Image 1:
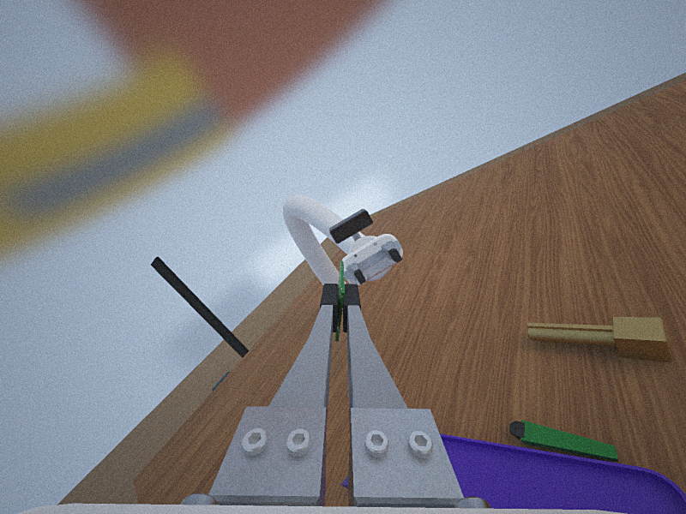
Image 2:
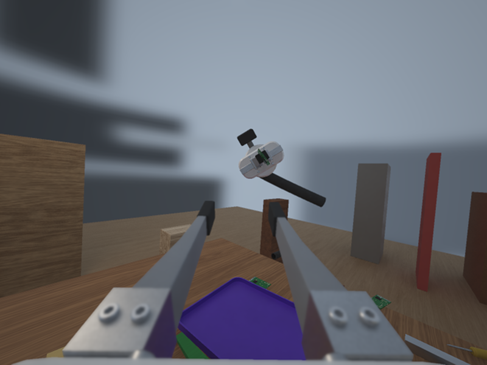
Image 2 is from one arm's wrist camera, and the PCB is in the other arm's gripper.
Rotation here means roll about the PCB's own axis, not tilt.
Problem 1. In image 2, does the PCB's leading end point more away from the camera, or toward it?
toward
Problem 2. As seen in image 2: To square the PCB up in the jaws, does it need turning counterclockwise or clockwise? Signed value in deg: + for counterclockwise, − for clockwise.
-6
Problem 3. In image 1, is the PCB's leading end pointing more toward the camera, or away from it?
away
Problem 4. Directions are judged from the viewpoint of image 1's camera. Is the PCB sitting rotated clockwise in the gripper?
yes
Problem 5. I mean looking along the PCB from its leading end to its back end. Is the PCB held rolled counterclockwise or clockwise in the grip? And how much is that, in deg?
counterclockwise, 6°
